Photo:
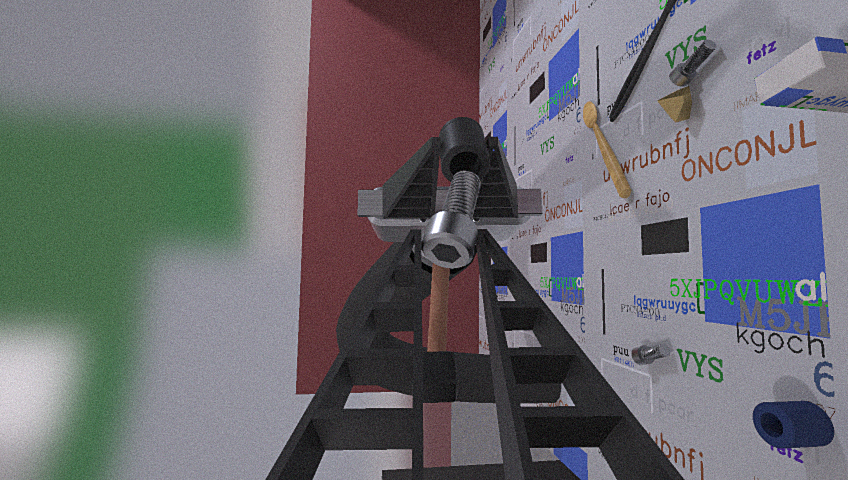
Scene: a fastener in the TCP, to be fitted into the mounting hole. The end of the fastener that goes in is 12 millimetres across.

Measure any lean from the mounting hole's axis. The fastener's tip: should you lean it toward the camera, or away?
away
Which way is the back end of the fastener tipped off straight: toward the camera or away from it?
The back end is tipped away from the camera.
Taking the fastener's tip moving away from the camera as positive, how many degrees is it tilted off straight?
-2°
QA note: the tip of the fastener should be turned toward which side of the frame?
Left
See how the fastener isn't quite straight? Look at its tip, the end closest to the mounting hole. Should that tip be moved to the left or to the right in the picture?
Left
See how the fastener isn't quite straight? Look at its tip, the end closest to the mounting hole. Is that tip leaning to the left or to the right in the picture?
Right
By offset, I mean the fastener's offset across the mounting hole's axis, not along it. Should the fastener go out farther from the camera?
No
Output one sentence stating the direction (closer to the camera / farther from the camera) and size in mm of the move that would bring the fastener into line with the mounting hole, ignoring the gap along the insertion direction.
Move it 2.9 mm closer to the camera.
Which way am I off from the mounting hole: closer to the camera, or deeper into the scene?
Deeper into the scene.
